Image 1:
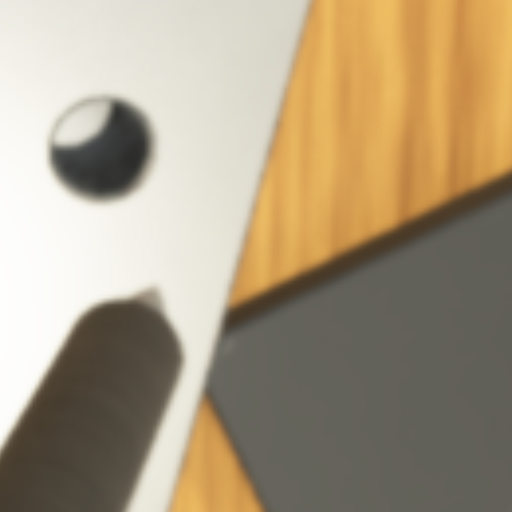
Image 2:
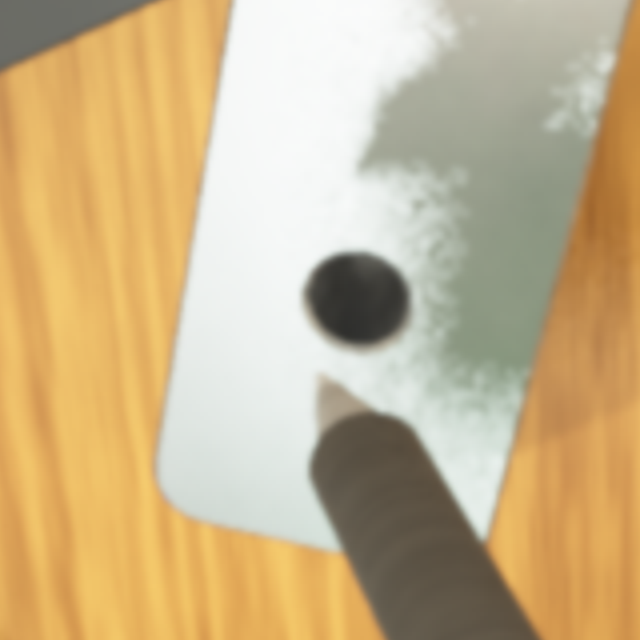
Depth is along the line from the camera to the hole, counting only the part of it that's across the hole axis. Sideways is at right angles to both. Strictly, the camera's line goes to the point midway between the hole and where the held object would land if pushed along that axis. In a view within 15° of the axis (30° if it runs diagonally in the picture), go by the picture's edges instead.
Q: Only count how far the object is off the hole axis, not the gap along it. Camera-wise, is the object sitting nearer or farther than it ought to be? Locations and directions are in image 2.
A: nearer

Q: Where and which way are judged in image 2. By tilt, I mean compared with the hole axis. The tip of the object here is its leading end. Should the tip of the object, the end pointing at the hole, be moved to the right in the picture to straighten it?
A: Yes
